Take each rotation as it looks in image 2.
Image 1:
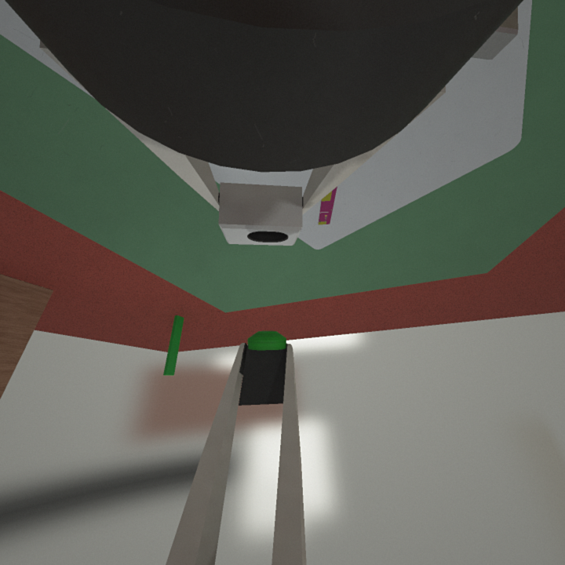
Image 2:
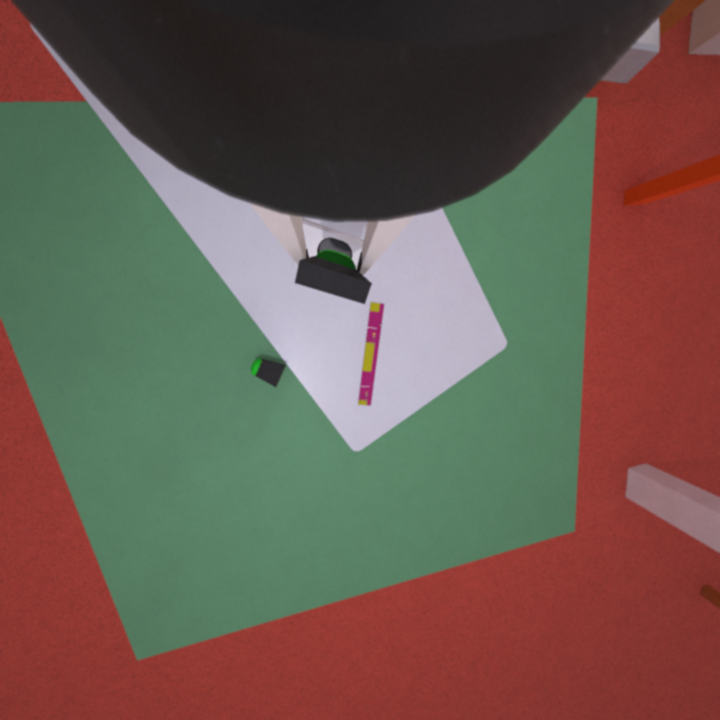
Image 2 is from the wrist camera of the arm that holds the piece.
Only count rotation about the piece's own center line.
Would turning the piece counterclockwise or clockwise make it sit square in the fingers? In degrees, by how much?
Counterclockwise, 15°
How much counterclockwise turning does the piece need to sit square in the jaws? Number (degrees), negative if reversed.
15
